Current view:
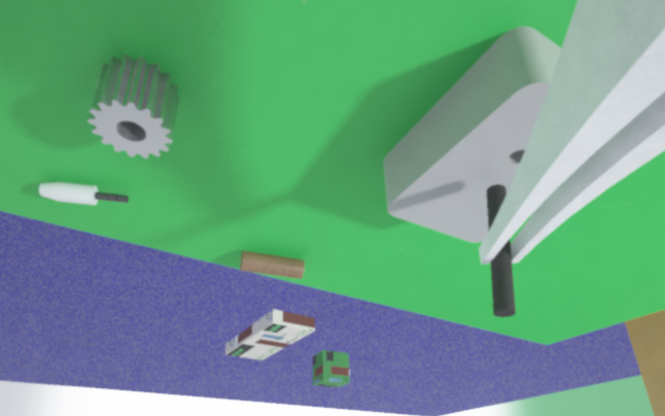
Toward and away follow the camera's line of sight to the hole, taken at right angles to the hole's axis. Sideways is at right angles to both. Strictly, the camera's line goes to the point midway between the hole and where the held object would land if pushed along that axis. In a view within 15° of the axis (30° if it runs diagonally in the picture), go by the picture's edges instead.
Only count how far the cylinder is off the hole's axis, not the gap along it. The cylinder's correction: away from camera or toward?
Toward the camera.

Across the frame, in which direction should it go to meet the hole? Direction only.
right

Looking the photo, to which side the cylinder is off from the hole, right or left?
Left

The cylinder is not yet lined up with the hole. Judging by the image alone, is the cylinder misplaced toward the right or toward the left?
Toward the left

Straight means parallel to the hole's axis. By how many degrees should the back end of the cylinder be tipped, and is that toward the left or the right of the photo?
6°, toward the right.

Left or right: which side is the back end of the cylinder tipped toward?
Left

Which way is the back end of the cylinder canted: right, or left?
It's canted left.
